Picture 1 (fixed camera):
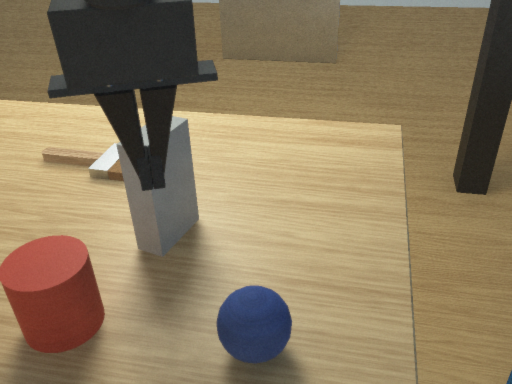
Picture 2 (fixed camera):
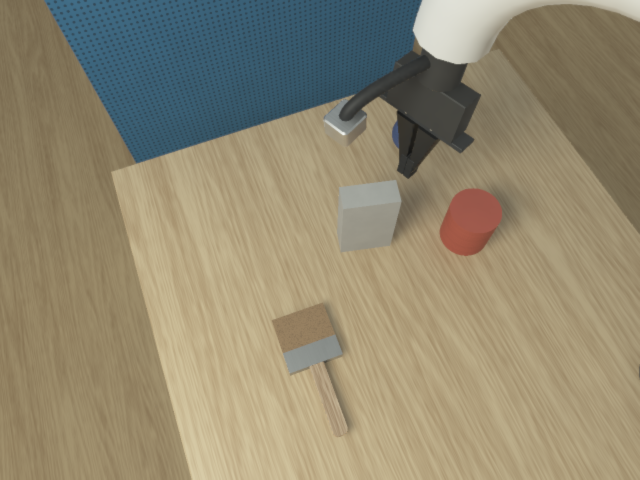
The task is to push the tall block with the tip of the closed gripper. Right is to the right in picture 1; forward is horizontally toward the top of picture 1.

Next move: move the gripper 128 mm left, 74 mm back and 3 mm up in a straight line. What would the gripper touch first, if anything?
Nothing
